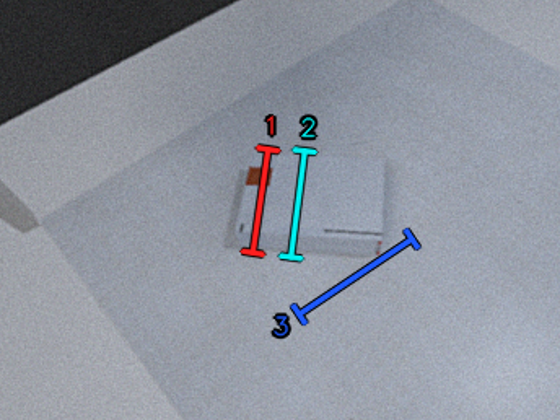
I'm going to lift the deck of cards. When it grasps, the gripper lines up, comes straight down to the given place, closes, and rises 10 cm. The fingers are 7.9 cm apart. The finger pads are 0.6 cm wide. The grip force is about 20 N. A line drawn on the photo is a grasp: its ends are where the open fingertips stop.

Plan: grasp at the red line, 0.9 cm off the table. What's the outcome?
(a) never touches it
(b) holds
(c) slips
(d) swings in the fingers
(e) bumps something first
b
